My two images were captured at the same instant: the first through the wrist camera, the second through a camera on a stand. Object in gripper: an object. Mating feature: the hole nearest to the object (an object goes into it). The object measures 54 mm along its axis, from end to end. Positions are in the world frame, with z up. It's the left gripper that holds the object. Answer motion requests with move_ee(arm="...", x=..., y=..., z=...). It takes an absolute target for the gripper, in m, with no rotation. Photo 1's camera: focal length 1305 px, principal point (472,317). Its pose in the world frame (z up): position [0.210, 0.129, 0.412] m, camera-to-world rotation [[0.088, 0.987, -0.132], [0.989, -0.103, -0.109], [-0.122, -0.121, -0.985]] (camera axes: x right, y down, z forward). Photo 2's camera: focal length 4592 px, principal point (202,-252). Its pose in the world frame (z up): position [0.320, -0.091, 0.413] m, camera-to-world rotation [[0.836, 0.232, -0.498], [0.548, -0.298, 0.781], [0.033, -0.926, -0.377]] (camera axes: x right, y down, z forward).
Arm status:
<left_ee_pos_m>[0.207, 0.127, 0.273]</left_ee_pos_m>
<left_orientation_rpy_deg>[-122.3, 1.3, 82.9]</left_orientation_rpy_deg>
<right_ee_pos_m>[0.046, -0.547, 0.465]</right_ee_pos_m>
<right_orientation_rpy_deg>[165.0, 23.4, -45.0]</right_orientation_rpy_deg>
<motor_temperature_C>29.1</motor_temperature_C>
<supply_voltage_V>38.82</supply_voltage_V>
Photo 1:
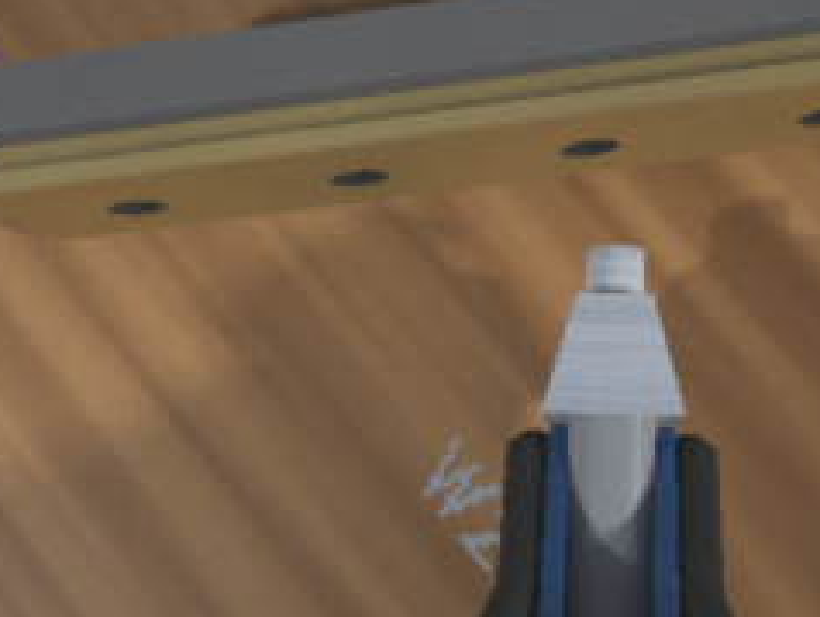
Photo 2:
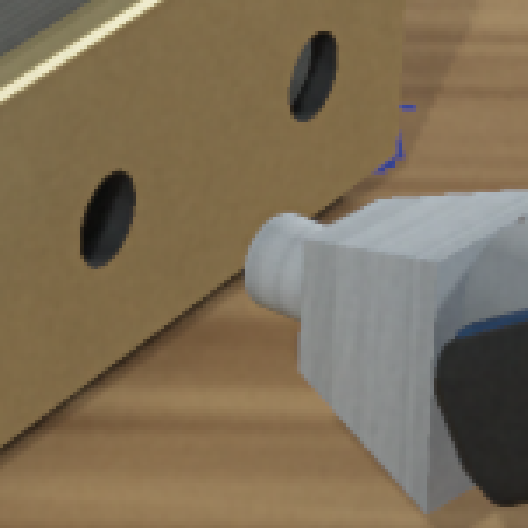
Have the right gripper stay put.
move_ee(arm="right", x=0.046, y=-0.547, z=0.465)
